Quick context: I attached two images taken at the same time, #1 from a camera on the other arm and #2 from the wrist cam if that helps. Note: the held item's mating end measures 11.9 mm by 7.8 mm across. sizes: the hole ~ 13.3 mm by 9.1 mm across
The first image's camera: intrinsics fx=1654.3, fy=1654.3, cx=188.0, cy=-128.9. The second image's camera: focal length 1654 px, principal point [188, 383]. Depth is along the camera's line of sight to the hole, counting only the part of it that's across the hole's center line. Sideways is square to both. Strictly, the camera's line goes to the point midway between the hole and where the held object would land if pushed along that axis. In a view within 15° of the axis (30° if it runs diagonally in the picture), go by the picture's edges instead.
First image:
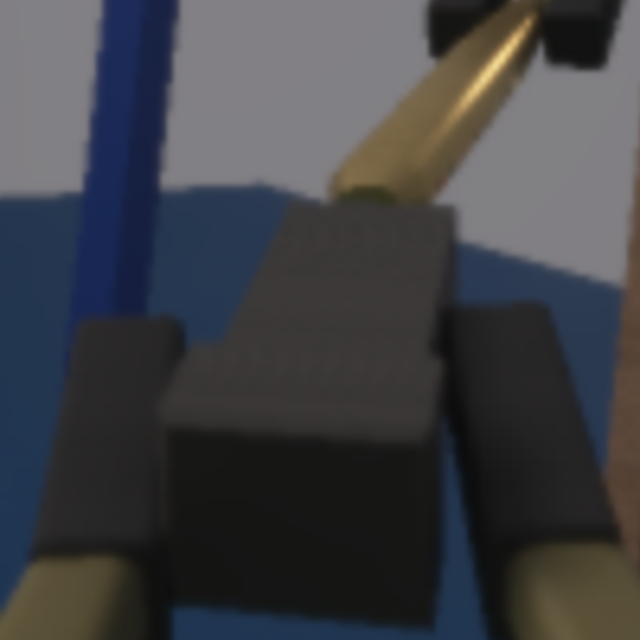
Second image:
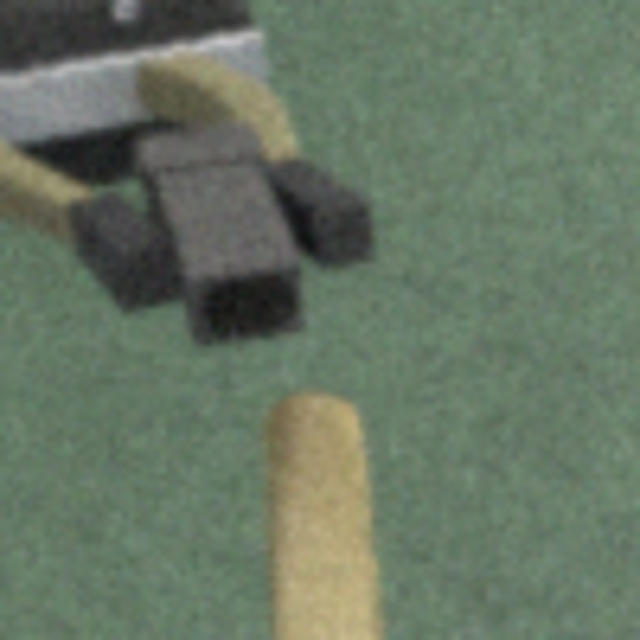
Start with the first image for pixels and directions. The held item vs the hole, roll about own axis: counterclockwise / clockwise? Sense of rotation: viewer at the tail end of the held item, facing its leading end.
clockwise
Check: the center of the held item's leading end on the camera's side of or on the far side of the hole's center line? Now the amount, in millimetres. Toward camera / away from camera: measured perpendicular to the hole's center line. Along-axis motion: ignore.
4.2 mm to the far side
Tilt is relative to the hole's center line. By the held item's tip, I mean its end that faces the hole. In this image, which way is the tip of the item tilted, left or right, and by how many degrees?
Left, 9 degrees
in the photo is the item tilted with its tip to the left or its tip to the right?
left
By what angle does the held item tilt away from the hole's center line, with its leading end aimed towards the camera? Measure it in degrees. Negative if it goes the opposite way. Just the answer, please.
-4
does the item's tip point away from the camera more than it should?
yes
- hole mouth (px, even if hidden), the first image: [374, 259]
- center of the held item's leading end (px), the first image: [367, 206]
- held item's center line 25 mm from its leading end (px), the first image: [424, 138]
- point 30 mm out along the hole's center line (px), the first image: [405, 161]
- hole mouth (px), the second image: [248, 305]
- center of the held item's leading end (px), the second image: [310, 408]
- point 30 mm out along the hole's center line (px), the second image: [290, 417]
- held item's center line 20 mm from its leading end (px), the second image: [316, 497]
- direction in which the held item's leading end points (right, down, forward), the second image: [0.03, -0.50, 0.86]
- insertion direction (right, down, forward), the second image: [-0.14, -0.49, 0.86]
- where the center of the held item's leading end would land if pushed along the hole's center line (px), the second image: [275, 322]
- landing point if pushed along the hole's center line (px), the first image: [338, 289]
